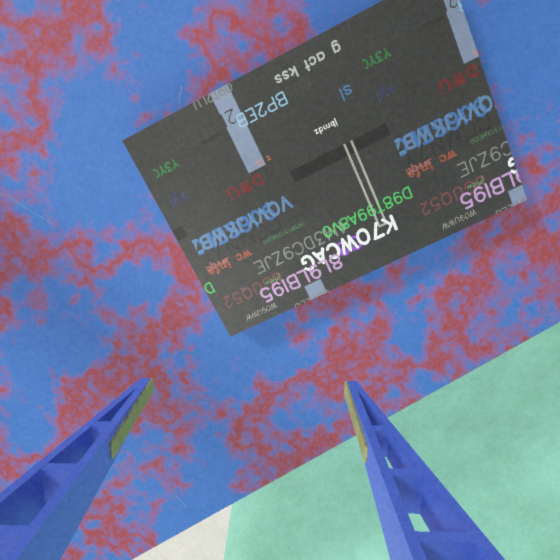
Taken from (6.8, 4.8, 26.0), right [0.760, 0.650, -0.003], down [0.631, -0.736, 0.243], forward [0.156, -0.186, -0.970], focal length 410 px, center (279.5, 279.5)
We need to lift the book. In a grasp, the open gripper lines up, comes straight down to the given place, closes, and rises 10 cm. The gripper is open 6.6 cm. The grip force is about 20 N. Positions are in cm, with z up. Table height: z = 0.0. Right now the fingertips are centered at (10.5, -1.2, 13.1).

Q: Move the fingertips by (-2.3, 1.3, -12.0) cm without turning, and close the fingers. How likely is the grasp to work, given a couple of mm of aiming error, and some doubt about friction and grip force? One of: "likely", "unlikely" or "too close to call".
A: unlikely
